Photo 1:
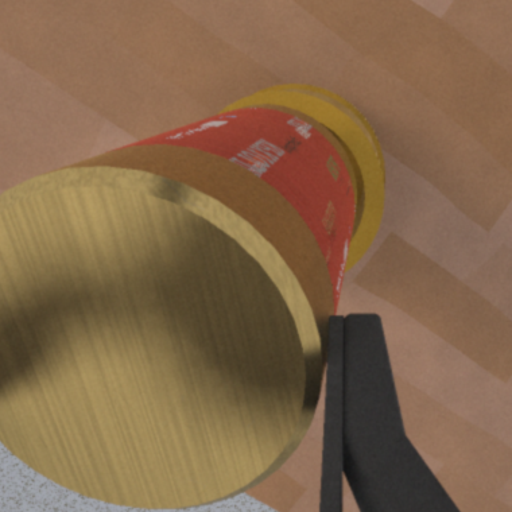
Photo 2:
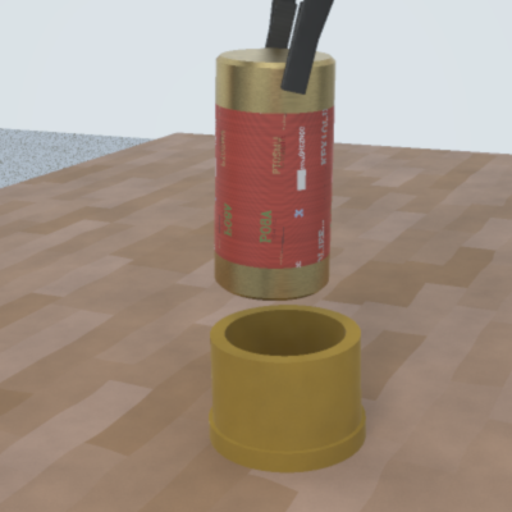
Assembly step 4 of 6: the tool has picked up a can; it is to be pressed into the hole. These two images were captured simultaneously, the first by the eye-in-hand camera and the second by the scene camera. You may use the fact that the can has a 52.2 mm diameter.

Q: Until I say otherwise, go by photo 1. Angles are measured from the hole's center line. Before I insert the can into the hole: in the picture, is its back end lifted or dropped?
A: Dropped
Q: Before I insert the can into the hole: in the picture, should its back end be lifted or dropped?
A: Lifted
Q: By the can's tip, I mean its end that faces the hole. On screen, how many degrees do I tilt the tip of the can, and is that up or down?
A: 2.0°, down
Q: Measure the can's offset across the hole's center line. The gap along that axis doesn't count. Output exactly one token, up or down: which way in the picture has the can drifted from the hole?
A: up
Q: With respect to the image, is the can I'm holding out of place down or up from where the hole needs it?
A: up
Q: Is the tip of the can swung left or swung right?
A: It's swung right.
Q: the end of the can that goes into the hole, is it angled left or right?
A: right
